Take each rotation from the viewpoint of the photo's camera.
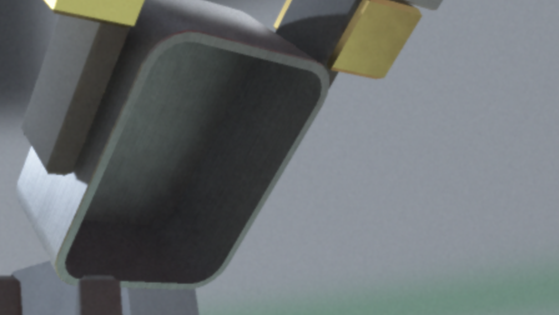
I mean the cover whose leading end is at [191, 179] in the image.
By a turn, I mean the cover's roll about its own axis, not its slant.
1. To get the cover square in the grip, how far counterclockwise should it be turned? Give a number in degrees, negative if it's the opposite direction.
2
